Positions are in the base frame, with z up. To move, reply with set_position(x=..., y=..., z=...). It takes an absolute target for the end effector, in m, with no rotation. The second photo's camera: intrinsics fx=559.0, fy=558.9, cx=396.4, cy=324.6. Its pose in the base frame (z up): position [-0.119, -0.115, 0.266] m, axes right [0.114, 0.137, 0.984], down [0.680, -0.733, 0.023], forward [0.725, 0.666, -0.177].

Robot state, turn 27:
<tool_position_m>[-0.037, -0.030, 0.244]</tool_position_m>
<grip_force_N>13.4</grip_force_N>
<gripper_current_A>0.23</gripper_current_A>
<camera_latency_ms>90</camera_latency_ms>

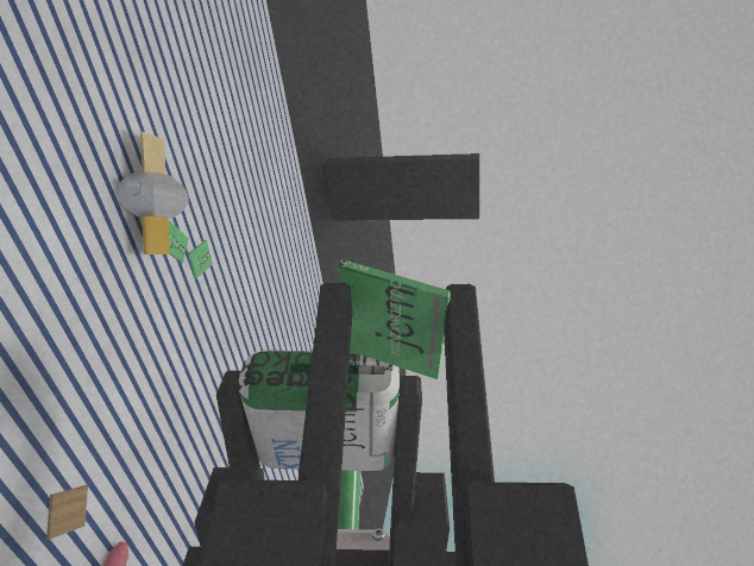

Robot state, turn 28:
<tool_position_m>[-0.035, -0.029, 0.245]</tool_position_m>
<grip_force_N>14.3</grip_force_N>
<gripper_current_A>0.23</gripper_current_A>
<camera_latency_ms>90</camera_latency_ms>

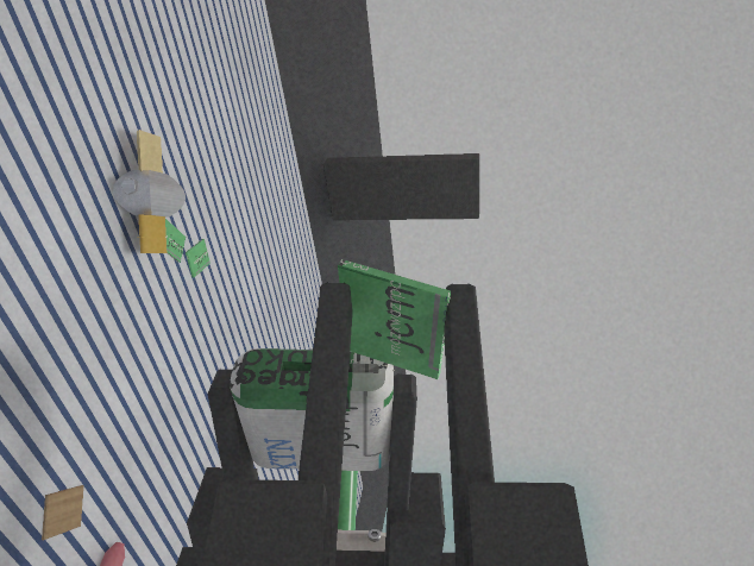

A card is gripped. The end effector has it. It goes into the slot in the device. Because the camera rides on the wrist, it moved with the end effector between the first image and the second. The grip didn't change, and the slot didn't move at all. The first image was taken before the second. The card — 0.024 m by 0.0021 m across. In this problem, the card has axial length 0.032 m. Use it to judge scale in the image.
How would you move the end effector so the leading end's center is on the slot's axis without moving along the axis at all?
set_position(x=-0.038, y=-0.030, z=0.229)
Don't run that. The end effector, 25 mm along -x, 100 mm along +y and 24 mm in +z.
set_position(x=-0.060, y=0.071, z=0.269)
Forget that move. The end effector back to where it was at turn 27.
set_position(x=-0.037, y=-0.030, z=0.244)
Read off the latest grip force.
14.3 N
